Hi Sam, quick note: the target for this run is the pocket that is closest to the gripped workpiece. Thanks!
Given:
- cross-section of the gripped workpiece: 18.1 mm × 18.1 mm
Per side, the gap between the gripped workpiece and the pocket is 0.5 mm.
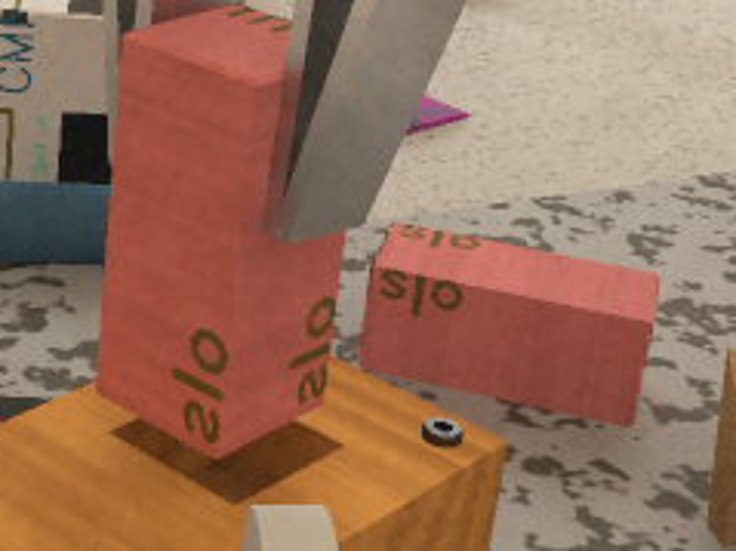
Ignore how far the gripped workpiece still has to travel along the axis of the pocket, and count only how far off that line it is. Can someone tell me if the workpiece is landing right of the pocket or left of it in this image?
It's landing left of it.
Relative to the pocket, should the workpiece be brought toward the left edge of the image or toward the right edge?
It should be brought toward the right edge.
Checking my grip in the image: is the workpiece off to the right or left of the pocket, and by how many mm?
Left, 2 mm
